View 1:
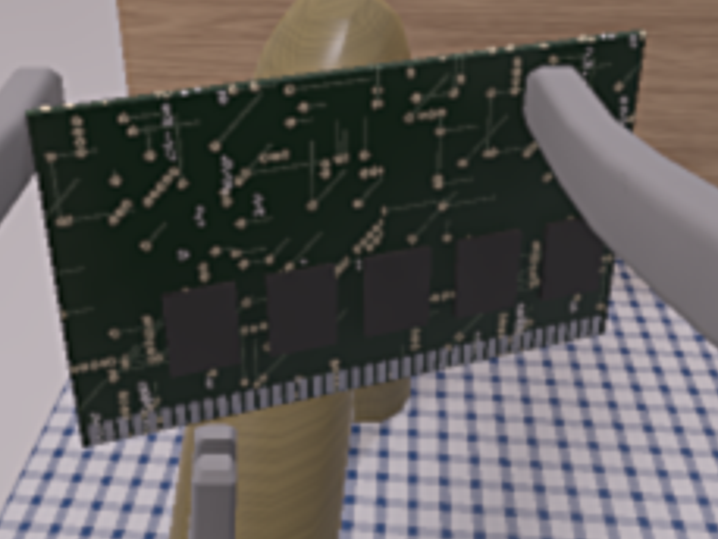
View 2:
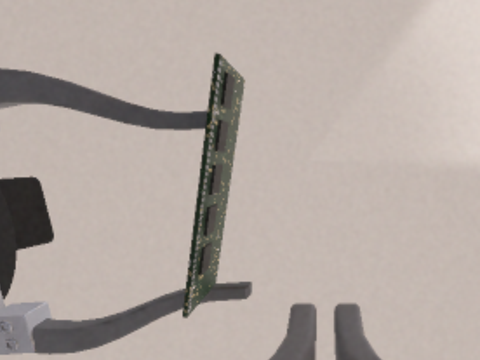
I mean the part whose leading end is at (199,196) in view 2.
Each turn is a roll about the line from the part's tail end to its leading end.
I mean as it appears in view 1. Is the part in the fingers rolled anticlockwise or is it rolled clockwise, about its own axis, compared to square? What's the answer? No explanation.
Anticlockwise
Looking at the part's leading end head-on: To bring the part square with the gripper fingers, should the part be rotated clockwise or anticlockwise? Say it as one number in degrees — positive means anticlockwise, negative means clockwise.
16
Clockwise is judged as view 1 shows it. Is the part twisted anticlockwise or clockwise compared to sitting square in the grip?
Anticlockwise
